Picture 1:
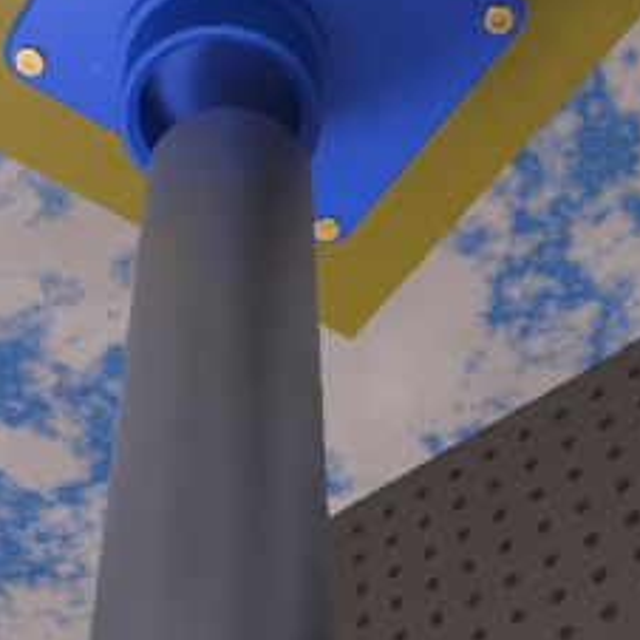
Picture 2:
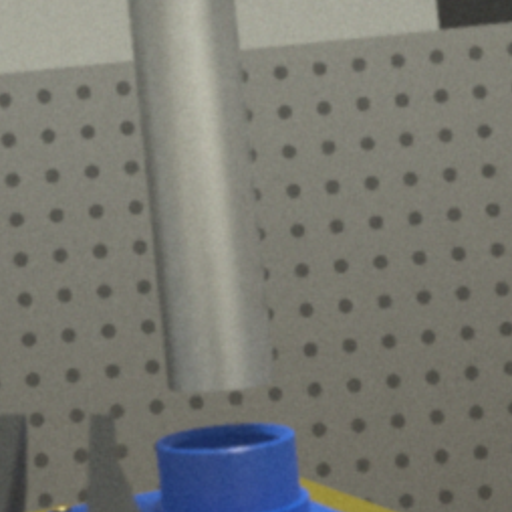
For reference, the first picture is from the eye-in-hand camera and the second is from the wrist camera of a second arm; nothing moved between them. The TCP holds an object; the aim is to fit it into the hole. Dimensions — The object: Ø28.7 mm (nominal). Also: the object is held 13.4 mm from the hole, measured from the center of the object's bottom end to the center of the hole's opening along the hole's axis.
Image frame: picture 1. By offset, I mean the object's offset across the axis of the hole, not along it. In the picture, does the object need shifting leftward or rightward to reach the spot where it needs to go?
It needs shifting leftward.
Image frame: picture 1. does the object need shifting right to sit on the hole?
no
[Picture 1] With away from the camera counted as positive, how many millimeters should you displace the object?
-4.1 mm
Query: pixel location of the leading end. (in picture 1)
(229, 181)
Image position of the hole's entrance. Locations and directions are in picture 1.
(219, 121)
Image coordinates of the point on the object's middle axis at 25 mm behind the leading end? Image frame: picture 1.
(226, 265)
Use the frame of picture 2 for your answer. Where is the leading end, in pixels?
(221, 382)
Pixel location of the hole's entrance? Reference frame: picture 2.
(224, 436)
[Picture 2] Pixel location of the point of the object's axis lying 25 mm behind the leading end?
(211, 289)
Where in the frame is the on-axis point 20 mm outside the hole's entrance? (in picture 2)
(216, 360)
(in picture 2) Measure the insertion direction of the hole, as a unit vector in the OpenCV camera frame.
[0.10, 0.99, -0.02]
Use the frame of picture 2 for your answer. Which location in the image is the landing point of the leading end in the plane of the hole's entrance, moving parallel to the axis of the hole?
(226, 433)
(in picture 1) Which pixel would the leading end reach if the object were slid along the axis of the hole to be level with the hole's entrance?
(231, 142)
